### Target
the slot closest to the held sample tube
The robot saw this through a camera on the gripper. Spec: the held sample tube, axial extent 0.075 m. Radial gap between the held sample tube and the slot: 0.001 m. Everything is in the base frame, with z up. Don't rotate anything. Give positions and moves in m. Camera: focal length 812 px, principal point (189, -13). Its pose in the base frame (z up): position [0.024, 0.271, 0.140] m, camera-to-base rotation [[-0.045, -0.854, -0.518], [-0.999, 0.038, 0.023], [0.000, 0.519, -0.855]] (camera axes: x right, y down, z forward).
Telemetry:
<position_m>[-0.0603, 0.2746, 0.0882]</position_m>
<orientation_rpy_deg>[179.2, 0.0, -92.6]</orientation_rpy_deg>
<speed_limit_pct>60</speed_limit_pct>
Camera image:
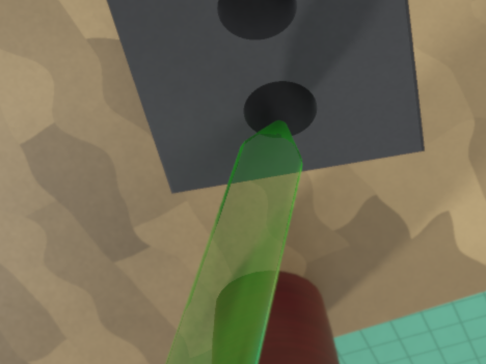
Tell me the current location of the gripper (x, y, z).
[-0.0603, 0.2746, 0.0882]

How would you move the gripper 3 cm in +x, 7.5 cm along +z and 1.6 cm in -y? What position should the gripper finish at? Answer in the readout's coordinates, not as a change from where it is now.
[-0.0303, 0.2586, 0.1632]

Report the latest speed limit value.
60%
